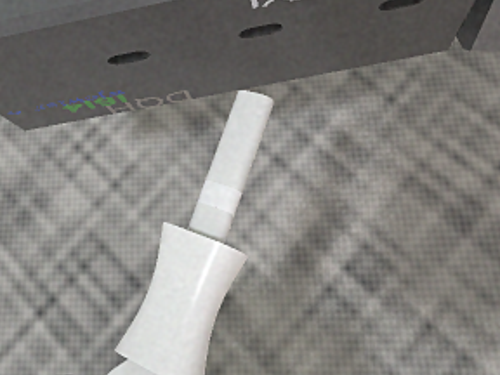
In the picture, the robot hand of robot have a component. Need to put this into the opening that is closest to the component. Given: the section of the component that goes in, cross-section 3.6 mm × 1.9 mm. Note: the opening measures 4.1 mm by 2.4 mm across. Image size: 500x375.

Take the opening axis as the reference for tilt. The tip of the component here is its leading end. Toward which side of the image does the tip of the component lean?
Right
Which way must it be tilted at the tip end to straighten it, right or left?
left
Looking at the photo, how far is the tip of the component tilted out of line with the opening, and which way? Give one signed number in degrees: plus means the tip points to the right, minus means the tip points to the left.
29.7°
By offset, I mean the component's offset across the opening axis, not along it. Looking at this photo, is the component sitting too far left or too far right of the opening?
It's sitting too far left.
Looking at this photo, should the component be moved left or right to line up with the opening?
It should be moved right.
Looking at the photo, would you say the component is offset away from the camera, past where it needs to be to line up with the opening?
No
